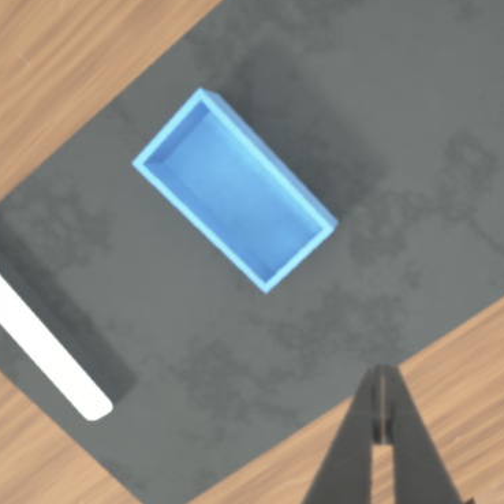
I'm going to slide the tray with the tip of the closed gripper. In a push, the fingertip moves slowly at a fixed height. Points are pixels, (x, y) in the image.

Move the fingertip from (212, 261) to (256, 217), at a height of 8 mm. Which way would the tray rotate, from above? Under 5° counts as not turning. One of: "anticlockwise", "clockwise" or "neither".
anticlockwise
